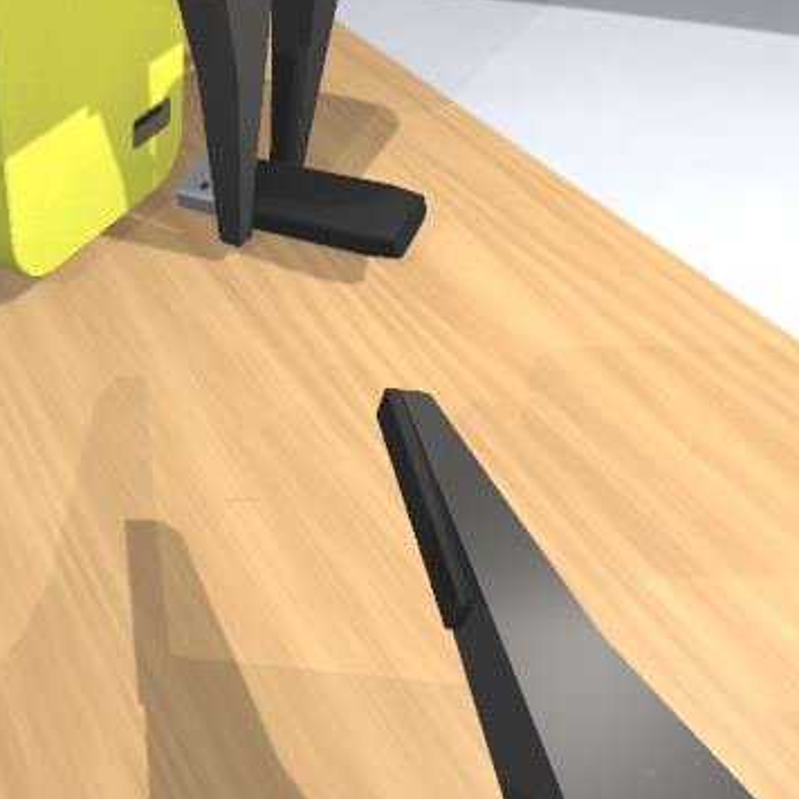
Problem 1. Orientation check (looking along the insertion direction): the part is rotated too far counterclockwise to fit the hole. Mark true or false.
True
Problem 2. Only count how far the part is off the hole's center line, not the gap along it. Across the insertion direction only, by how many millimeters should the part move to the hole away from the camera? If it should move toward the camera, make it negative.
-13.9 mm
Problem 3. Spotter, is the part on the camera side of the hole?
No
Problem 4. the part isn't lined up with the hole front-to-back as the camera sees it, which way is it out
back, away from the camera
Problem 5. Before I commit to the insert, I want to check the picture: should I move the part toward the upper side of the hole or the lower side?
Move it toward the upper side in the picture.
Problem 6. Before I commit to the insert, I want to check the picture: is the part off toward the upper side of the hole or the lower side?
It's off toward the lower side in the picture.
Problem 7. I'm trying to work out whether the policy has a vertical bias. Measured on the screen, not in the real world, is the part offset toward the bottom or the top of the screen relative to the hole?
Bottom
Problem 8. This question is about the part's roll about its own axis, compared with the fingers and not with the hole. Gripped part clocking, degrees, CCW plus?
+21°
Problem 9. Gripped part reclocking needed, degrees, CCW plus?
-21°
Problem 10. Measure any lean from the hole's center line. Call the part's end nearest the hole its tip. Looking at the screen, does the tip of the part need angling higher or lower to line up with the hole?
Higher
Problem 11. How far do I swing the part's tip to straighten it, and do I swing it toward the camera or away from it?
4°, toward the camera
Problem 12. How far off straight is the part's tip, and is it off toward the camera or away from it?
4°, away from the camera
